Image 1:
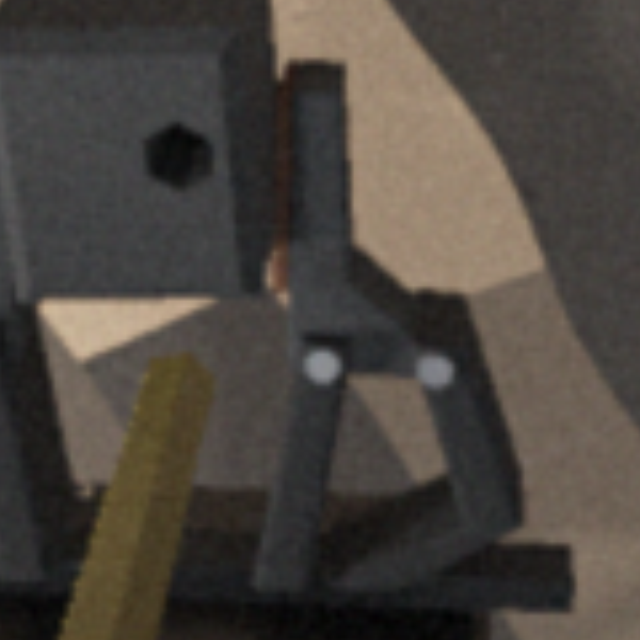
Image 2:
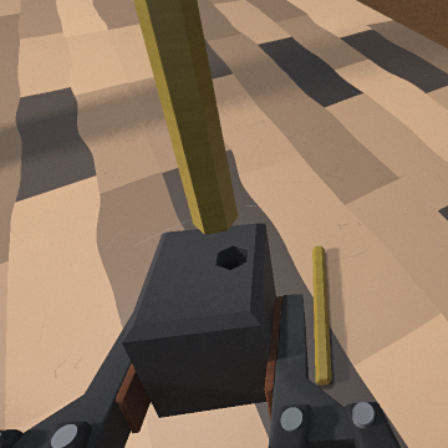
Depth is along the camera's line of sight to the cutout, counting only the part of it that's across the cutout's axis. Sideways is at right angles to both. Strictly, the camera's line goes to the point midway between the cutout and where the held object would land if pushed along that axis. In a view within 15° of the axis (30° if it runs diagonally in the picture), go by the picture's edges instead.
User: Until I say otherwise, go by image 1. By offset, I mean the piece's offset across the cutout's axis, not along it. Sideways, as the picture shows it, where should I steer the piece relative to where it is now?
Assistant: Further left
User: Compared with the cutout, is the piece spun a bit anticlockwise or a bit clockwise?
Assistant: clockwise
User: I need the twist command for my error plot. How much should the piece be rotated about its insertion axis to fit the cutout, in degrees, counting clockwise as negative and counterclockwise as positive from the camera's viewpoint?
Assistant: 21°
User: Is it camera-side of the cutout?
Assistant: No.
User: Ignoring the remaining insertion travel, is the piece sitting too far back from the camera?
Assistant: Yes.
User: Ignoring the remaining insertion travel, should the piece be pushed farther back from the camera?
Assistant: No.
